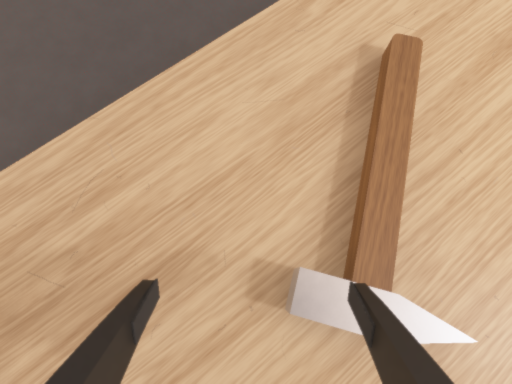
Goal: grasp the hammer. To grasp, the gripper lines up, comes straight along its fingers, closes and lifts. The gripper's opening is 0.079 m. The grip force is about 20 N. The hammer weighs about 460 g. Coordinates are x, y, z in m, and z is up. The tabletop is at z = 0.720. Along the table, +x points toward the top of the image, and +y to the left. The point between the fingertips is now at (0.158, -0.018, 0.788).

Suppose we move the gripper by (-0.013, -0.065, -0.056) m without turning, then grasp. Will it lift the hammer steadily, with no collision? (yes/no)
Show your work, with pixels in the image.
Open fingertips: (296, 309) and (429, 310)
Their height above the table: 0.013 m
Way in: a finger hits the hammer at (448, 341).
Answer: no

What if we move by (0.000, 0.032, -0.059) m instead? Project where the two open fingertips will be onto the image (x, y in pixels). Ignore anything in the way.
(137, 285) and (265, 287)

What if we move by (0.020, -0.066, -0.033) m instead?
(301, 248) and (445, 250)
